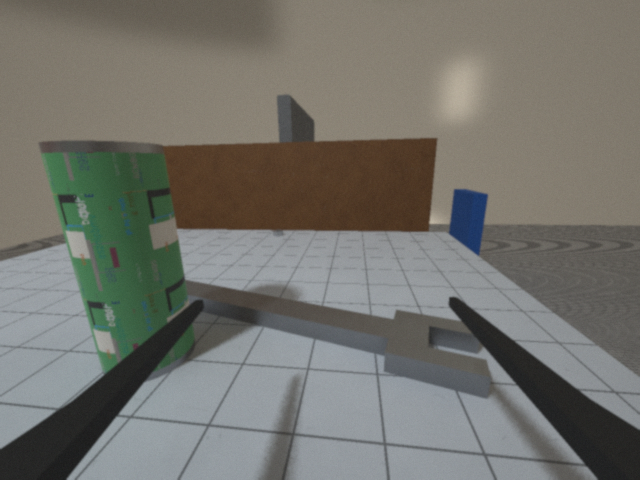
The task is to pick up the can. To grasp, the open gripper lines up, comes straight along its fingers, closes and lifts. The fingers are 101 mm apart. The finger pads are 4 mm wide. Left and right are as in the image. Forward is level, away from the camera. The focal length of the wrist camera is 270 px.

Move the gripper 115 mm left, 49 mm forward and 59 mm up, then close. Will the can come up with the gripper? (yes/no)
yes
